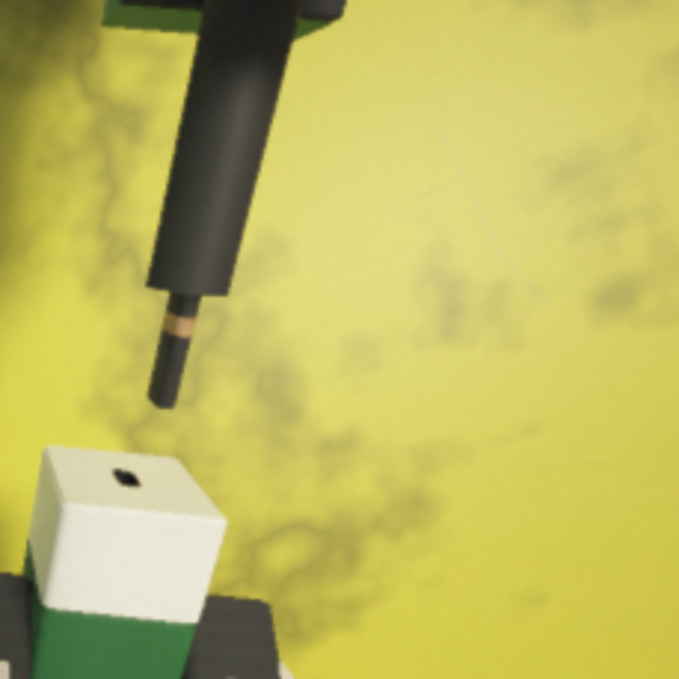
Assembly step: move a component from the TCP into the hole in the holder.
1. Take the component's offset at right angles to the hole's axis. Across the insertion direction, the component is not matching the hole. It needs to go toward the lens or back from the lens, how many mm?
Back from the lens, 4.0 mm.
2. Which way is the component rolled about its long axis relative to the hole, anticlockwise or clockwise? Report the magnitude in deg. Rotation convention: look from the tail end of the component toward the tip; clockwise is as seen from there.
0.5° anticlockwise
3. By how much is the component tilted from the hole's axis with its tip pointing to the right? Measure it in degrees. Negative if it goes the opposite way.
0.2
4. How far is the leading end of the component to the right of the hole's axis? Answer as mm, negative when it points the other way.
1.4
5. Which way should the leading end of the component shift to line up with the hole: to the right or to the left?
left
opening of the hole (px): (126, 478)
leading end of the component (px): (159, 403)
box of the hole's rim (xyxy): [111, 468, 142, 488]
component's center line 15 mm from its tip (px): (202, 217)
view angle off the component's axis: 77.8°
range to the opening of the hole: 7.8 cm
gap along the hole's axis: 8.6 mm
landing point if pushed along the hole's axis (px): (138, 493)
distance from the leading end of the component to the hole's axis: 4.2 mm
